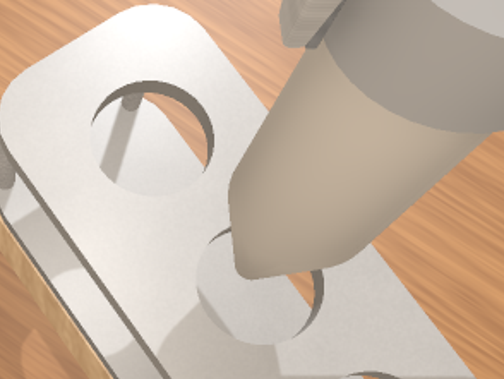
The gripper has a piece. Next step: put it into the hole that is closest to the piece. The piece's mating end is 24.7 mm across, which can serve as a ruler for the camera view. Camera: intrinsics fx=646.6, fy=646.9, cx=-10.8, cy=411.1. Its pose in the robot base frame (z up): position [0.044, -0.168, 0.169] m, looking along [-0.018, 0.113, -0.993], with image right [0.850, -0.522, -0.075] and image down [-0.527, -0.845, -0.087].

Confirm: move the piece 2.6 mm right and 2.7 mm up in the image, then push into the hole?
Not yet. That move goes the wrong way. Tilt the piece's rear end 7° down in the image, pivoting on its tip. Shift the piece 2.6 mm right and 2.7 mm down in the image. Then slide it straight in.
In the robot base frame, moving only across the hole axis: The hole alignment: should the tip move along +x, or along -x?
+x
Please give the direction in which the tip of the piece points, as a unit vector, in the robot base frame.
[-0.15, -0.11, -0.98]
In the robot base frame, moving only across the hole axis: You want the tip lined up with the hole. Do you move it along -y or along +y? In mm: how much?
-y, 3.7 mm
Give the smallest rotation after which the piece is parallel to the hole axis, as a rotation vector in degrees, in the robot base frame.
[6, -3, -1]
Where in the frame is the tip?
(250, 265)
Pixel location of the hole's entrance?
(260, 282)
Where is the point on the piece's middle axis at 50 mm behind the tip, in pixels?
(405, 75)
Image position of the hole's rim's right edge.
(324, 282)
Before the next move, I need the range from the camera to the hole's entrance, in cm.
14.4 cm
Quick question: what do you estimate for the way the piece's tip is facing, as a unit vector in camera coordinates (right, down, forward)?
[0.00, 0.26, 0.97]
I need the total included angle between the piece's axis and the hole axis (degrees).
7°
